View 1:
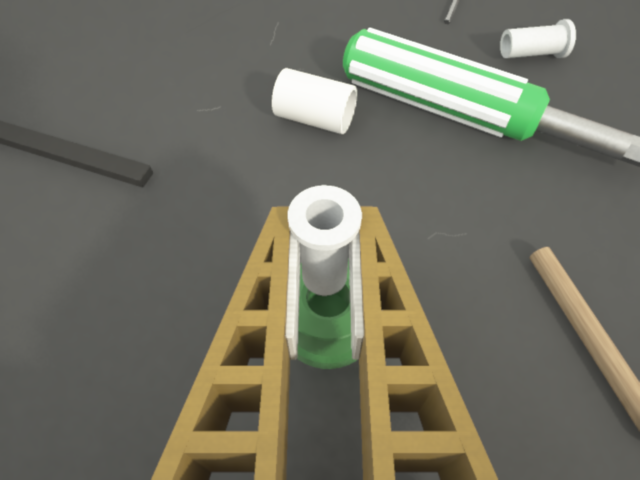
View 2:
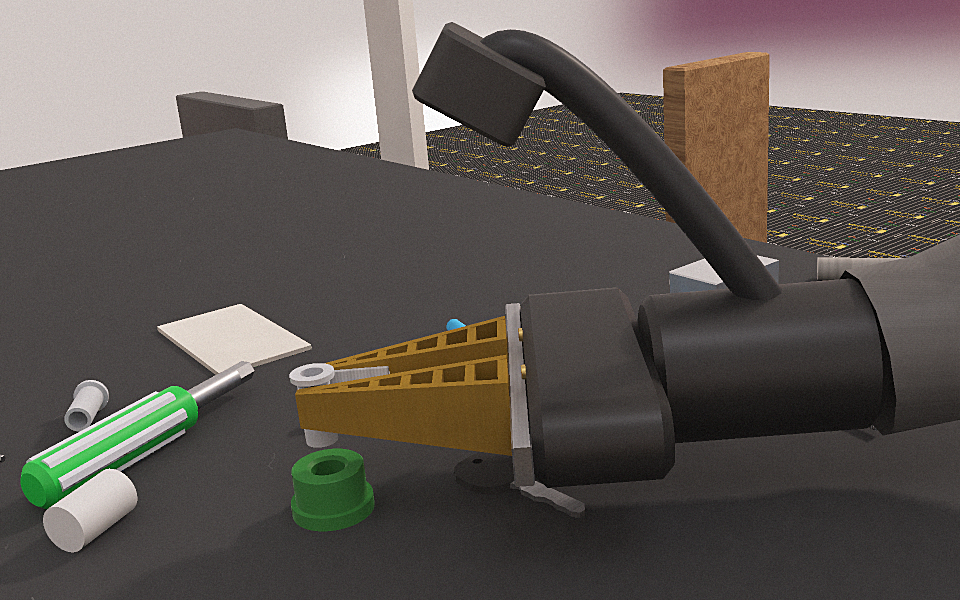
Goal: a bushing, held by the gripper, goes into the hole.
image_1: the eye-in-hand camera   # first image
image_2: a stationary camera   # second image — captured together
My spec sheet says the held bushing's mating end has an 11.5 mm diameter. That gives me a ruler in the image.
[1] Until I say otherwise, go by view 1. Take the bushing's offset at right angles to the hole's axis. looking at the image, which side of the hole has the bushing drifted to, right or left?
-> left
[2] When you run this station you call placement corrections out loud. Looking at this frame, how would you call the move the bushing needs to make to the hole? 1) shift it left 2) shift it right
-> 2
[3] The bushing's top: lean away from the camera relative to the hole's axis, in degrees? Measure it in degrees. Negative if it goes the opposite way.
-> 1
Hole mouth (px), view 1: (328, 294)
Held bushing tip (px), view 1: (324, 275)
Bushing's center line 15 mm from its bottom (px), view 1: (324, 243)
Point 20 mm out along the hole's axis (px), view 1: (329, 258)
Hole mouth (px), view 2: (327, 465)
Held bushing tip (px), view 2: (322, 439)
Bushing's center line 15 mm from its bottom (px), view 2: (316, 402)
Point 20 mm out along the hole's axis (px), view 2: (320, 415)
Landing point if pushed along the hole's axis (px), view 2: (326, 466)
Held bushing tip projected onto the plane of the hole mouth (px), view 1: (324, 293)
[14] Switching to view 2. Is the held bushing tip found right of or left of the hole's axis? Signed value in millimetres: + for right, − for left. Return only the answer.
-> -0.5
